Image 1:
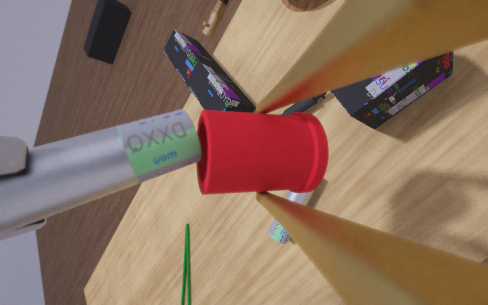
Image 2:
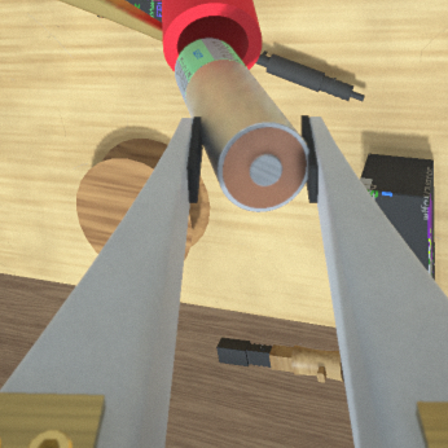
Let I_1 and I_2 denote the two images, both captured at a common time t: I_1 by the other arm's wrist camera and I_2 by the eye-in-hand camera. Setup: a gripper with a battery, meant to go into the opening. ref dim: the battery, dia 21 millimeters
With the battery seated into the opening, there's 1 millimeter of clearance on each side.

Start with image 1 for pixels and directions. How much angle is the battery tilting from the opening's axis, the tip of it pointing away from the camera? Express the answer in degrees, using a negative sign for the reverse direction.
8
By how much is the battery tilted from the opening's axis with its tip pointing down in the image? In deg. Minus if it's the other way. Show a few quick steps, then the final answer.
Tip at (190, 135)
50 mm back along its center line: (32, 185)
If it were straight, that would be at (29, 131)
The difference has a component of 52.3 px down in the image
At about 3.25 px/mm, that's 52.3 / 3.25 = 16.1 mm
Its back end leans asin(16.1 / 50) = 19° that way, so its tip points up in the image
Answer: -19
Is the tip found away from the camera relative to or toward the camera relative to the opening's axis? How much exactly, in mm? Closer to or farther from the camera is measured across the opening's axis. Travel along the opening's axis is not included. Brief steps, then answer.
Image 1: tip at (190, 135), opening at (202, 152)
Image 2: tip at (206, 69), opening at (212, 45)
Let g be the gap along the axis, d the offset away from image 1's camera, and s the offset downward in image 1
s ≈ -6.3 mm
In image 1 it looks 4.4 mm out along the axis: 0.99 g + 0.17 d + 0.01 s = 4.4
In image 2 it looks -2.9 mm across the axis (right is positive): 0.68 d + 0.74 s = -2.9
Solving: g = 4.1 mm, d = 2.6 mm
Answer: 2.6 mm away
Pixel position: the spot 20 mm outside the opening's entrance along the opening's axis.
(145, 152)
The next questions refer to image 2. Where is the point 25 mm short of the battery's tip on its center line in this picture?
(222, 96)
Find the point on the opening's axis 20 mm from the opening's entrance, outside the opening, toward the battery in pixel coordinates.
(218, 85)
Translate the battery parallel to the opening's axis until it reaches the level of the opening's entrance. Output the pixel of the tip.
(206, 62)
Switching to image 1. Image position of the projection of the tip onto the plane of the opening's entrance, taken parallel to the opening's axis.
(201, 136)
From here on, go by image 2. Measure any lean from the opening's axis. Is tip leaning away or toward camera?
away
